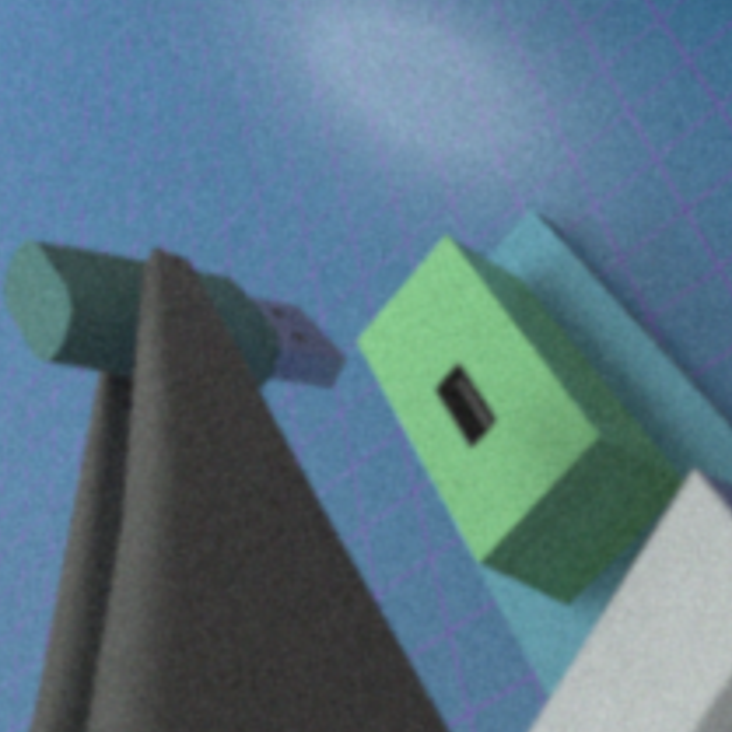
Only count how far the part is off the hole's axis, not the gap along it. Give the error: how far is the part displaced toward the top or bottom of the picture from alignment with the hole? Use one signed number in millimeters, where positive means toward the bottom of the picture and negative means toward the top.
+2.5 mm
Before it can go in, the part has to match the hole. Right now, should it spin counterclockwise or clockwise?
clockwise
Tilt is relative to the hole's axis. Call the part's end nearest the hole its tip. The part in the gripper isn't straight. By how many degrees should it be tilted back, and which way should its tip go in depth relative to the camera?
9.8°, tip toward the camera
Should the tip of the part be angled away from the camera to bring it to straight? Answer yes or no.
no
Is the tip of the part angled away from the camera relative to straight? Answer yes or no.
yes
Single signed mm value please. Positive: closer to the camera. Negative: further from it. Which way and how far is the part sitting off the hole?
6.6
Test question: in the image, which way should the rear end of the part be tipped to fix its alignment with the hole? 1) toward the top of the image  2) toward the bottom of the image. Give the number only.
1
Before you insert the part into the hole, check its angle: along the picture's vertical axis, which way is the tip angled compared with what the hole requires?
Up
